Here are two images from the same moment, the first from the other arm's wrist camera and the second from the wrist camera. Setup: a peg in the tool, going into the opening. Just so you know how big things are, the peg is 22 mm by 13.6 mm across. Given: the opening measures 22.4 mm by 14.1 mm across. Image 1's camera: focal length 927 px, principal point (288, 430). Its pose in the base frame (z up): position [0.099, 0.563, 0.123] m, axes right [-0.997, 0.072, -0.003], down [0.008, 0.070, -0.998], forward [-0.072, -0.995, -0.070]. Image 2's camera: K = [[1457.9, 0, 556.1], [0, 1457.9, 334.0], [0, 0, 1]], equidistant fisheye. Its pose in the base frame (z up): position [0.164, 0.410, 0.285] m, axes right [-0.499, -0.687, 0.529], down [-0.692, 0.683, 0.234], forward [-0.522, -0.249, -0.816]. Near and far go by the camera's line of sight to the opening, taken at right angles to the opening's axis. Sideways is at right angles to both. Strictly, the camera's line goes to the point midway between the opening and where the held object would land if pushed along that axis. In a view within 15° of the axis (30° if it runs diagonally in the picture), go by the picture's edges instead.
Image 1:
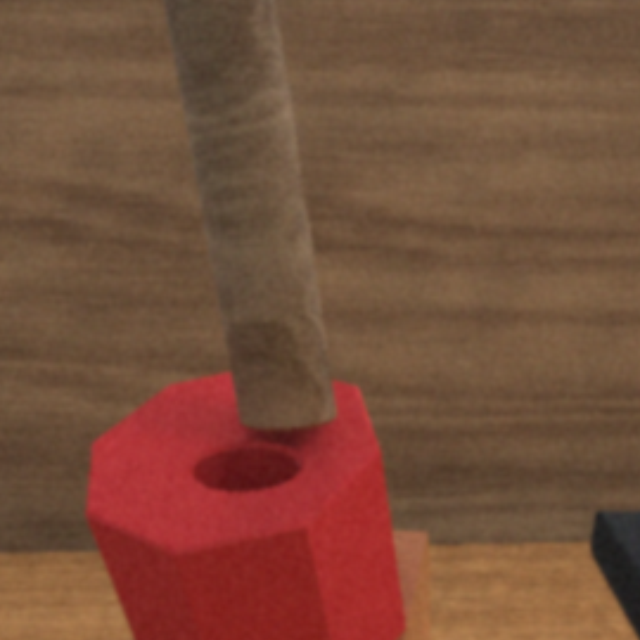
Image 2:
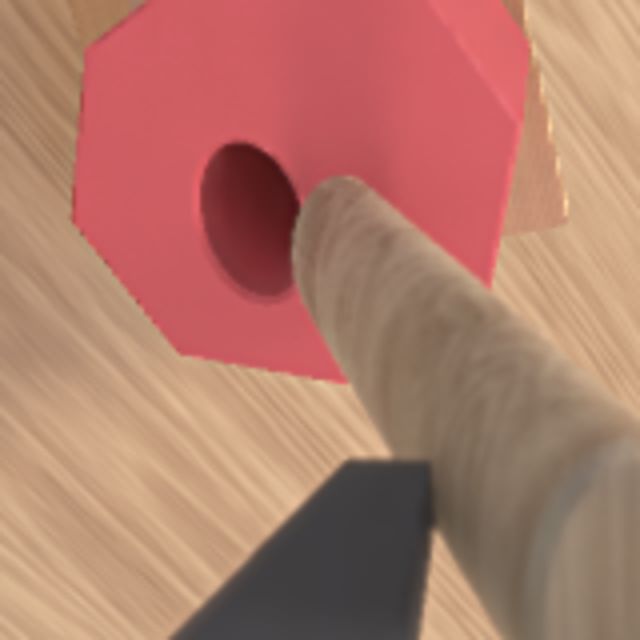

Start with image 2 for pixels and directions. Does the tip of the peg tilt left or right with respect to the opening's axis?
Left
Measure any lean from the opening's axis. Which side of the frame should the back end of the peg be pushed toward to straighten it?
Left
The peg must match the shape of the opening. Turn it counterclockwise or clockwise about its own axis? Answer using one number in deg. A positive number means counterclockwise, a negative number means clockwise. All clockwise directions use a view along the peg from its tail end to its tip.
12
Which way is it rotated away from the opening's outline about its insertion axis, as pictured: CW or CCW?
CW
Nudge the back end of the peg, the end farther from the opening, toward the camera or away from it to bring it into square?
Away from it
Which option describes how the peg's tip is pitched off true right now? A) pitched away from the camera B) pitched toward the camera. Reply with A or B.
A
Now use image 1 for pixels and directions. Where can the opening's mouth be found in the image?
(244, 465)
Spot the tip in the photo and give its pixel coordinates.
(288, 422)
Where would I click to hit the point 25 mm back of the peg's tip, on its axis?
(268, 301)
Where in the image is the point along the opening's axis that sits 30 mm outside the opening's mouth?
(211, 335)
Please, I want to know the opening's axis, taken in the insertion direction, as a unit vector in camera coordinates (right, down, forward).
[0.17, 0.80, 0.57]
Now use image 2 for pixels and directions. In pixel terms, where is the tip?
(342, 255)
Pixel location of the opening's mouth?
(251, 222)
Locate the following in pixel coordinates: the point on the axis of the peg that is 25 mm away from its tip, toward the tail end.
(375, 296)
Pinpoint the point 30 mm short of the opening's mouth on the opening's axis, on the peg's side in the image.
(202, 307)
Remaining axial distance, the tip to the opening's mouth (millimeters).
2.3 mm
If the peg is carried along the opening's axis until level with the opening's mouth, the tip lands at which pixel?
(345, 249)
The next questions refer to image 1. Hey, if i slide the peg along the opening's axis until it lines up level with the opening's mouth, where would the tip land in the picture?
(290, 431)
